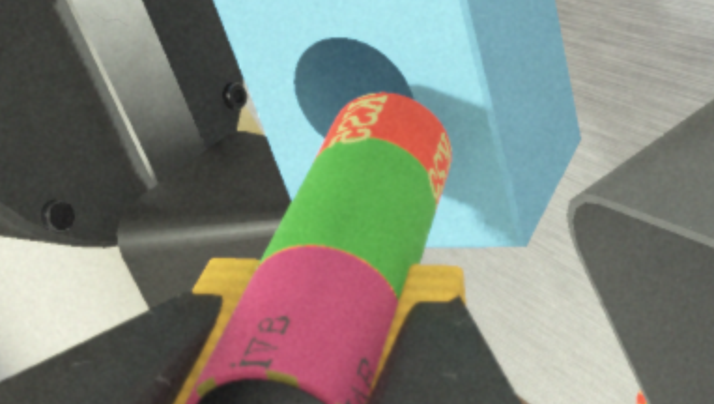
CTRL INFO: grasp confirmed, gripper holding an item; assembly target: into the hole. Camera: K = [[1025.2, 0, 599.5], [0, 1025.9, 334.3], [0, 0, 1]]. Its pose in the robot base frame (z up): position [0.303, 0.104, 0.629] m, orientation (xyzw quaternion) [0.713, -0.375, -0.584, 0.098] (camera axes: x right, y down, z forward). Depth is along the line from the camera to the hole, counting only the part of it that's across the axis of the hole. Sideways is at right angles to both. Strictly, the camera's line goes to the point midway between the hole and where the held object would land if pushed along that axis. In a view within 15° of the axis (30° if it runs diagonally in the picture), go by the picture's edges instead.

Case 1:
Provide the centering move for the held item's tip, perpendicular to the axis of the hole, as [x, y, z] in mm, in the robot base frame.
[2.3, 6.1, 2.8]

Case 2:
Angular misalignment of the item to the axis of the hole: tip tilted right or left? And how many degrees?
7° left

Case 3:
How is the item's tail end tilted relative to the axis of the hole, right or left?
right

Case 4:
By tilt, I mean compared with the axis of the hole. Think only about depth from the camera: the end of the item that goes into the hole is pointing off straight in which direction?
Away from the camera

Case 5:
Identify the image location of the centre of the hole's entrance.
(354, 99)

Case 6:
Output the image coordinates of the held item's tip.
(392, 147)

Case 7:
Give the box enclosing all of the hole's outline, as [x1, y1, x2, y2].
[293, 37, 415, 156]

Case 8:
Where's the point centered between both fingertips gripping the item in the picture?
(342, 294)

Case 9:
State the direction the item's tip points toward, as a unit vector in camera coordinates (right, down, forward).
[0.04, -0.61, 0.79]

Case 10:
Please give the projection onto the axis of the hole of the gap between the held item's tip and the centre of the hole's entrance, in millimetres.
4

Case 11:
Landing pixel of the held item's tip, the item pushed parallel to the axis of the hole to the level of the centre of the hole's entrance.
(405, 130)
